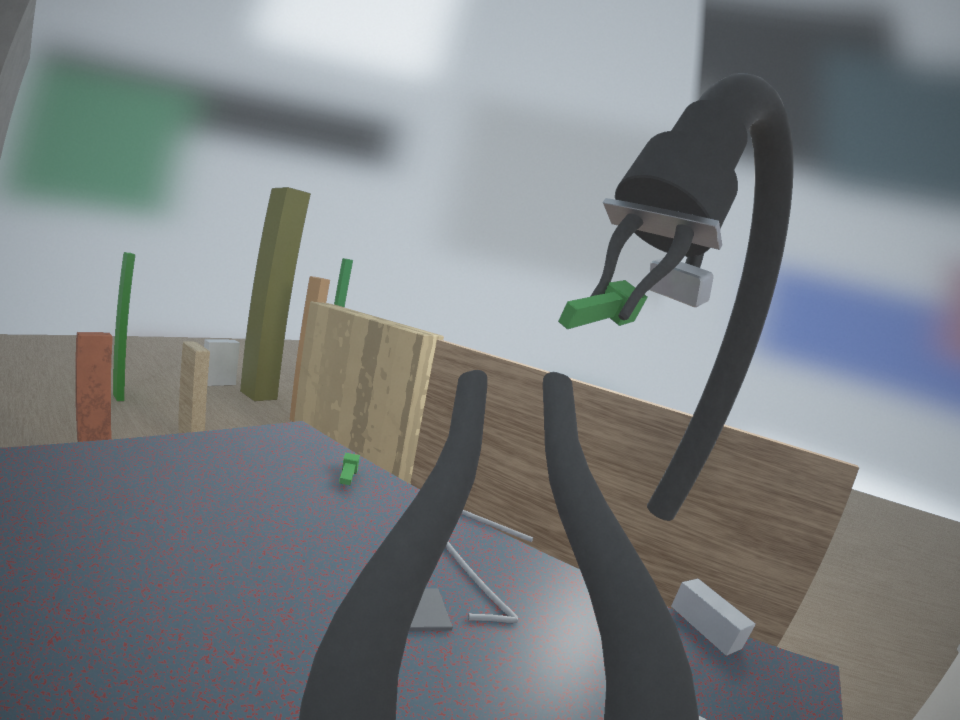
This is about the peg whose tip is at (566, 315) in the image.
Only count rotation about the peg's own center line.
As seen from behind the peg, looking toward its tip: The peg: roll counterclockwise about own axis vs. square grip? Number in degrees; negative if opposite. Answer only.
19
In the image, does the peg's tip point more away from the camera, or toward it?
toward
